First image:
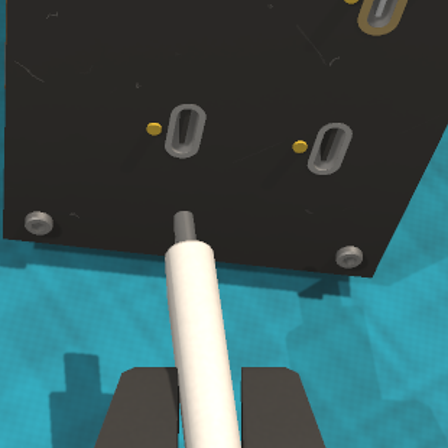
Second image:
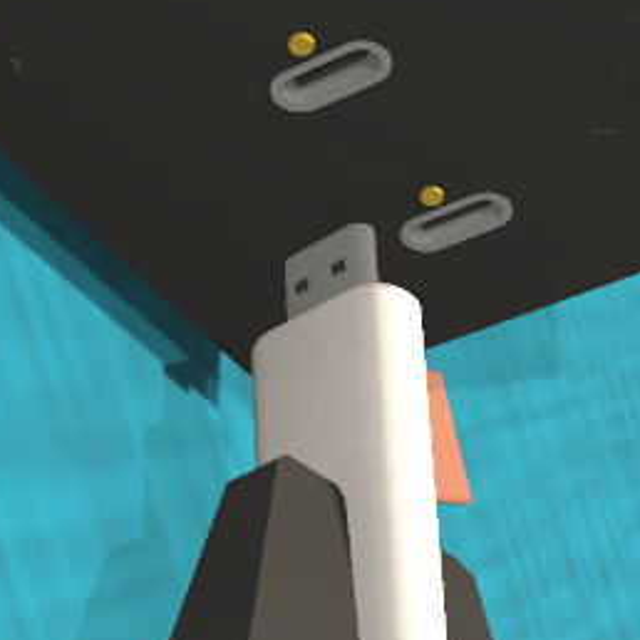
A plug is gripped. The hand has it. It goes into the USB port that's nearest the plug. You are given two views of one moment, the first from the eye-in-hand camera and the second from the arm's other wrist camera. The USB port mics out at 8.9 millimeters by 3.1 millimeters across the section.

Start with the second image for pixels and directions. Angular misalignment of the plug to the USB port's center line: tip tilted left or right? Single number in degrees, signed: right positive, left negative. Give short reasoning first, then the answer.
Tip at x=329, y=245
20 mm back along its center line: x=343, y=480
If it were straight, that would be at x=327, y=466
The difference has a component of 16.2 px right
At about 13.96 px/mm, that's 16.2 / 13.96 = 1.2 mm
Its rear end leans asin(1.2 / 20) = 3° that way, so its tip points left
Final answer: -3
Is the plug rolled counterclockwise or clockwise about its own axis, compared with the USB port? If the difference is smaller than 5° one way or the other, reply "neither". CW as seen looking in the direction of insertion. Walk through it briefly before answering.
Across its tip, its midline runs from x=289, y=267 to x=369, y=223
Matched to the USB port, that would run from x=284, y=263 to x=375, y=227
So it's rolled about 10° counterclockwise
Final answer: Counterclockwise
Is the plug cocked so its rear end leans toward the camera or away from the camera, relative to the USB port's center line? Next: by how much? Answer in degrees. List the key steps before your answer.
Tip at x=329, y=245
20 mm back along its center line: x=343, y=480
If it were straight, that would be at x=327, y=466
The difference has a component of 15.7 px away from the camera
At about 7.59 px/mm, that's 15.7 / 7.59 = 2.1 mm
Its rear end leans asin(2.1 / 20) = 6° that way, so its tip points toward the camera
Final answer: Away, 6°
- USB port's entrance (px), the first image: x=185, y=131
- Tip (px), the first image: x=183, y=229
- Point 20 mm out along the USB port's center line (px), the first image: x=183, y=245
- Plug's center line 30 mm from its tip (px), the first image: x=209, y=428
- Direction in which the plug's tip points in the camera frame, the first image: [-0.12, -0.88, 0.45]
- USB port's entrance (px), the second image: x=330, y=77
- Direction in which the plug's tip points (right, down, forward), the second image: [-0.06, -0.92, 0.38]
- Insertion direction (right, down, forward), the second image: [0.00, -0.88, 0.48]
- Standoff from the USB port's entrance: 17.2 mm
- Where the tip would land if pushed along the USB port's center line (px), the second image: x=330, y=77
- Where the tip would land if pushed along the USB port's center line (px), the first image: x=185, y=131
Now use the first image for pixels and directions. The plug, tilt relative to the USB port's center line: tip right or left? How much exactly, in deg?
Left, 7°
